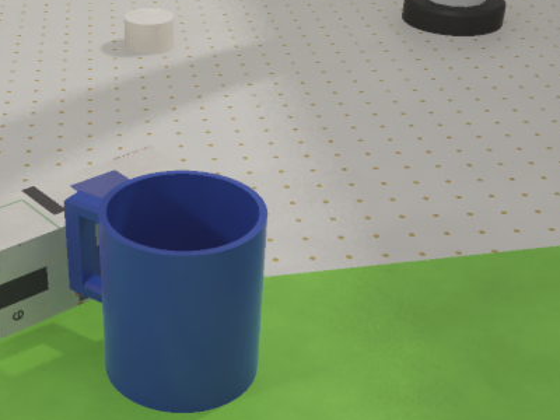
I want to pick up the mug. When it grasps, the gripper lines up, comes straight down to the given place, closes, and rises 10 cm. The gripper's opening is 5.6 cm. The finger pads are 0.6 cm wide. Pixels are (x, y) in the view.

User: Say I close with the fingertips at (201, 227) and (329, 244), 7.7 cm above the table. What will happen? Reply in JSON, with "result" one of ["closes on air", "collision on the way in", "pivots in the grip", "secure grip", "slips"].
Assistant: {"result": "secure grip"}
